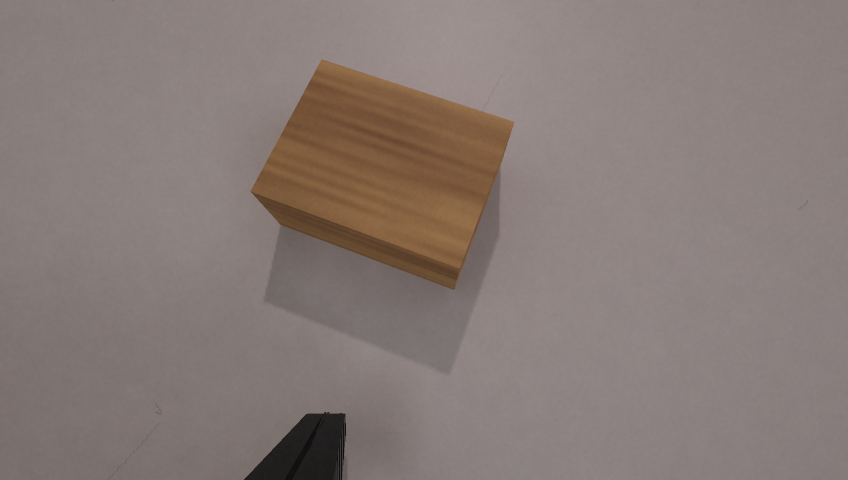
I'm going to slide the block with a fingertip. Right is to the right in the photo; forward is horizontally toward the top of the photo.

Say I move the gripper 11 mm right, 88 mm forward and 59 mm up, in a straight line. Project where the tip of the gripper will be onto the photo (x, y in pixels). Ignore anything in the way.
(345, 17)

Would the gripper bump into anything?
No.

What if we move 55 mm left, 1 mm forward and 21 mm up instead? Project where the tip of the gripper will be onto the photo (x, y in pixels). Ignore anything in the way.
(89, 418)
